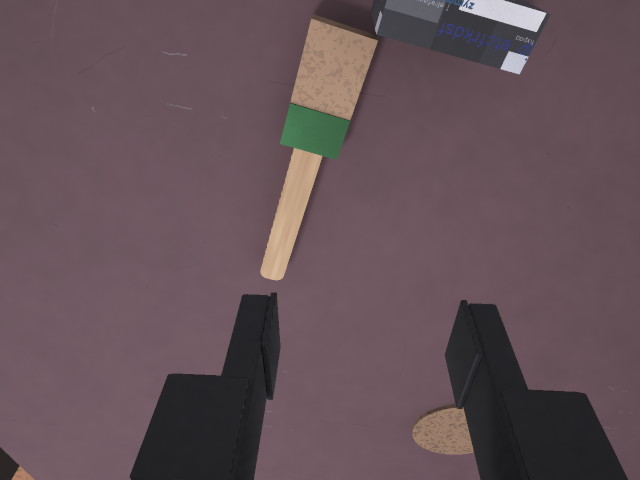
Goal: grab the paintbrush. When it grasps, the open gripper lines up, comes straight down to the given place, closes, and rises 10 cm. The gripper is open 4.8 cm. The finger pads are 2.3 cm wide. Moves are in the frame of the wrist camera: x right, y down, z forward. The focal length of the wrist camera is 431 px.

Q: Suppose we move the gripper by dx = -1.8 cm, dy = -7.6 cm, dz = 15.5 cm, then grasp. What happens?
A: It's held firmly, and lifts cleanly.
